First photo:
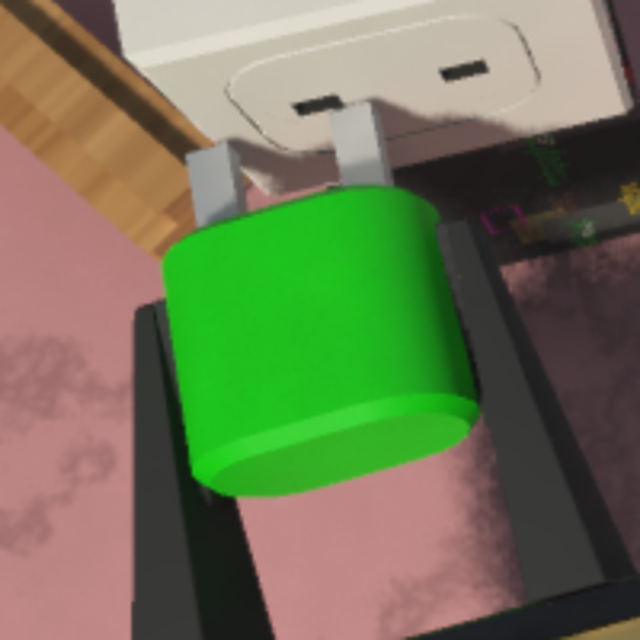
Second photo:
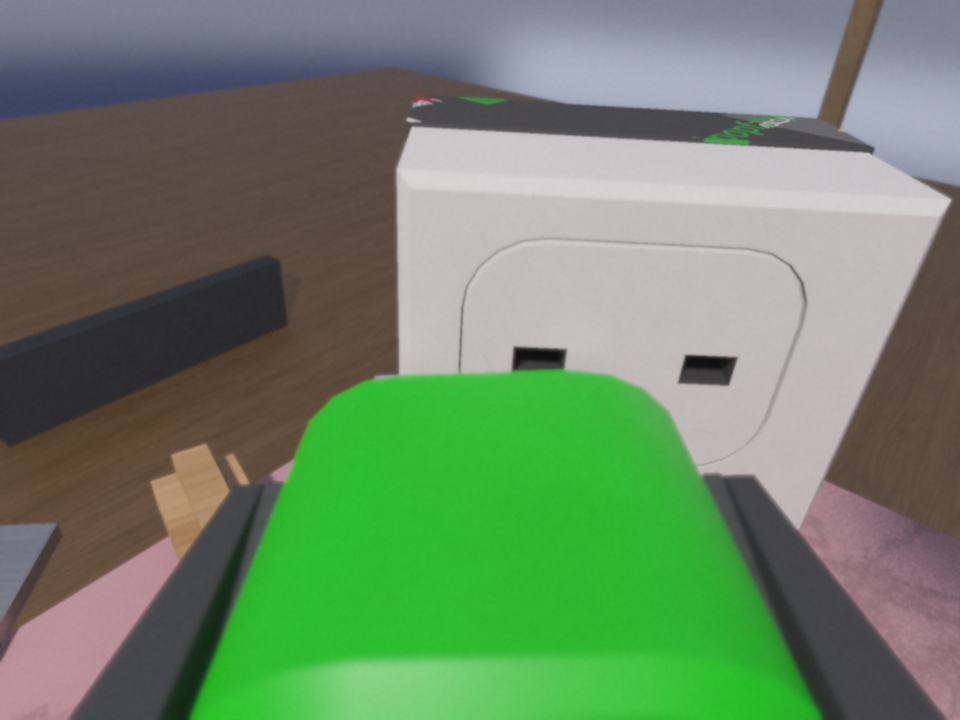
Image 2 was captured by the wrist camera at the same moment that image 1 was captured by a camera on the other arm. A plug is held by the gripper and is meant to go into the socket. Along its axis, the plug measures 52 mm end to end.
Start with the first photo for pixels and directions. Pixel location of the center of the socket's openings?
[391, 88]
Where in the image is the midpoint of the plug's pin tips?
[282, 131]
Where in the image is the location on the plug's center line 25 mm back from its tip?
[310, 281]
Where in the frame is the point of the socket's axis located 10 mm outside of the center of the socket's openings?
[404, 149]
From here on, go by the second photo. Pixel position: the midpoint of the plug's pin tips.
[487, 384]
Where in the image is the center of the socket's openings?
[623, 366]
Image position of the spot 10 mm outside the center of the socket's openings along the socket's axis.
[639, 413]
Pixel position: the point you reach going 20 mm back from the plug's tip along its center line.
[490, 482]
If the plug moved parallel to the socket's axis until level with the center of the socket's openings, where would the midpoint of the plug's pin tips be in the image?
[486, 378]
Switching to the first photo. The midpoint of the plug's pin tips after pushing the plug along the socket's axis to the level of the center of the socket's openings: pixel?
[281, 123]
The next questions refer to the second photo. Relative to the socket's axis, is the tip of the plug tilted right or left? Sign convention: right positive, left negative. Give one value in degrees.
-2
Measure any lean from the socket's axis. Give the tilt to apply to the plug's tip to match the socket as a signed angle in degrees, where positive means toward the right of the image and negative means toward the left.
+2°
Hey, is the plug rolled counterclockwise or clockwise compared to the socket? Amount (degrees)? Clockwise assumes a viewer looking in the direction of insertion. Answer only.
5° counterclockwise
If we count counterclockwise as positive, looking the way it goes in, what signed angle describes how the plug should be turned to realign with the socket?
-5°
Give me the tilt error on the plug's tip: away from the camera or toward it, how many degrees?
Away from the camera, 5°
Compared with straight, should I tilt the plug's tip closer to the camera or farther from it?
Closer to the camera.
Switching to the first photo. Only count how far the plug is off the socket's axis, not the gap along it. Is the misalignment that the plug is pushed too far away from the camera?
Yes
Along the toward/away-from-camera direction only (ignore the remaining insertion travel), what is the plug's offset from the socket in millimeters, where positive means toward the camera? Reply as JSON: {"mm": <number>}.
{"mm": -6.4}
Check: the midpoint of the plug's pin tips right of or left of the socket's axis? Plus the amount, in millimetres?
16.5 mm left
